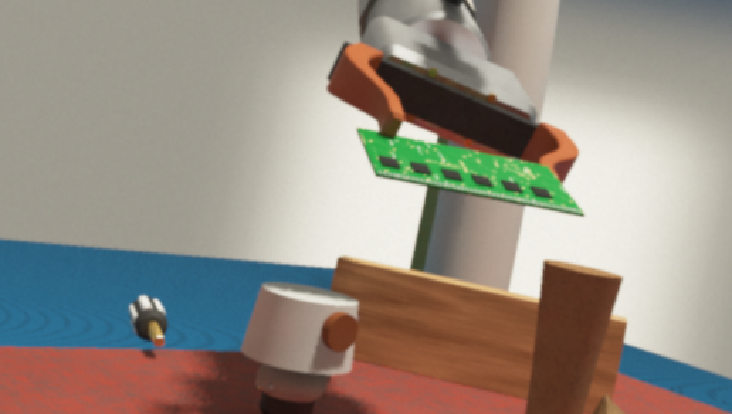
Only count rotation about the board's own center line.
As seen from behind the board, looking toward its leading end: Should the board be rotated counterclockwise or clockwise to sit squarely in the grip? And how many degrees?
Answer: Counterclockwise, 9.7°
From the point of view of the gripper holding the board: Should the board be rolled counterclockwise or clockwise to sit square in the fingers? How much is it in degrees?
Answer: Counterclockwise, 9.7°
